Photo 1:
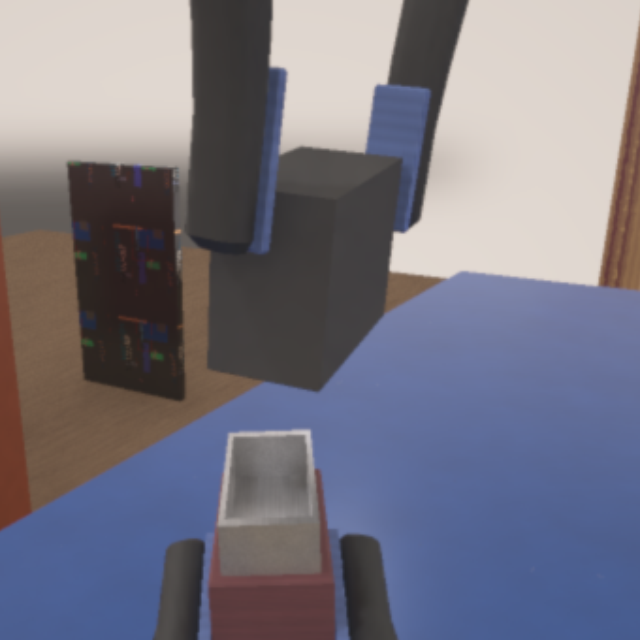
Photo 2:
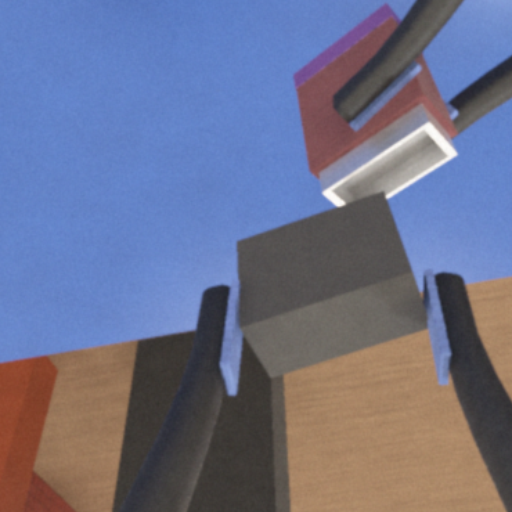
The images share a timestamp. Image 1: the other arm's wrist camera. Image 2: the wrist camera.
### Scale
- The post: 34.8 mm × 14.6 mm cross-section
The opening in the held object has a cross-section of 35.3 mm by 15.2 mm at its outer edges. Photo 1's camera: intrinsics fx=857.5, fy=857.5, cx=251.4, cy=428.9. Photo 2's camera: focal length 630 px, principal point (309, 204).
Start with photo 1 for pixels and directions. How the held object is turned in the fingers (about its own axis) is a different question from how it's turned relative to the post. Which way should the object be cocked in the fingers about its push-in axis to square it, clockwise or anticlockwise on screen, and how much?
clockwise, 14°

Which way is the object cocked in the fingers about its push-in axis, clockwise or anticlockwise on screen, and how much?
anticlockwise, 14°

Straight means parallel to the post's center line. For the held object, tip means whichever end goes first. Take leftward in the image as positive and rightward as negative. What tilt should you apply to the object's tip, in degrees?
-5°

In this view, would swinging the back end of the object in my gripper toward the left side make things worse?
No

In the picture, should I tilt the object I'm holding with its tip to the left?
No

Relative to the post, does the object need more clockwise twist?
No.

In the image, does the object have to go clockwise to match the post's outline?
No.

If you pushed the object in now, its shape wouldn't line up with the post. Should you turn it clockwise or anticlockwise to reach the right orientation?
Turn it anticlockwise.

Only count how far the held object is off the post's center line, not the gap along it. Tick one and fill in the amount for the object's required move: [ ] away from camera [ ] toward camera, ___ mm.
Toward camera, 21 mm

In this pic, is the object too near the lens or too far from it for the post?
Too far

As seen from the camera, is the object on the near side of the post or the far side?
far

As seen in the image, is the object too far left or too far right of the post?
Too far right

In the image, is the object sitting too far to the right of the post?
Yes

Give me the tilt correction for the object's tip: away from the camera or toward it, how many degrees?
Toward the camera, 5°

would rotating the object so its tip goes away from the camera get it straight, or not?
no

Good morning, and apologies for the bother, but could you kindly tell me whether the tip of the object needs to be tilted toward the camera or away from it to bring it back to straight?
Toward
